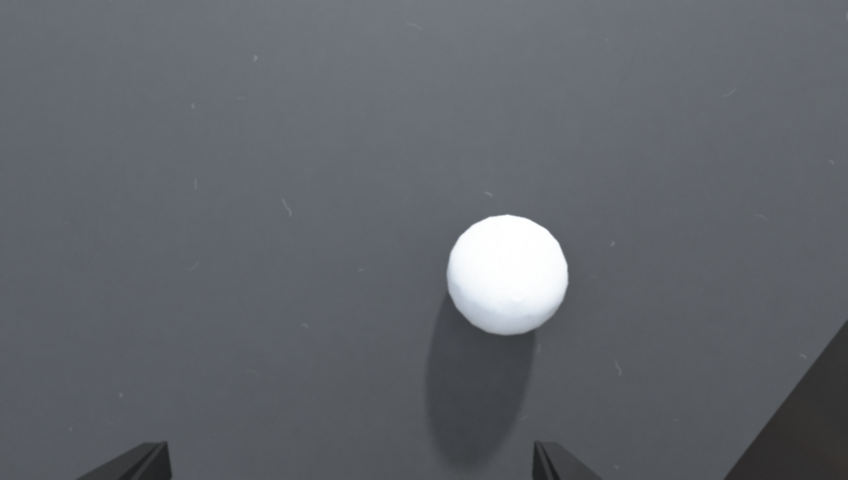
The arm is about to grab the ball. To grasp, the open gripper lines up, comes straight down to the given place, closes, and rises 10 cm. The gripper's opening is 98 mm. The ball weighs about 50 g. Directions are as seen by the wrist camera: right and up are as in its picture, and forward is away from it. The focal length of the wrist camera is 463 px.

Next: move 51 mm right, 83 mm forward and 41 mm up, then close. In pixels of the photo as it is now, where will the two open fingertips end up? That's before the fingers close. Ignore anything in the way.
(384, 279) and (601, 279)

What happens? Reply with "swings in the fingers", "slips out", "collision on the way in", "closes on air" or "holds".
holds

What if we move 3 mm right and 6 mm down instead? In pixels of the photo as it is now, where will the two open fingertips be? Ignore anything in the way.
(182, 479) and (544, 479)

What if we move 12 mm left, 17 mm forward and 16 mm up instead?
(161, 381) and (480, 381)
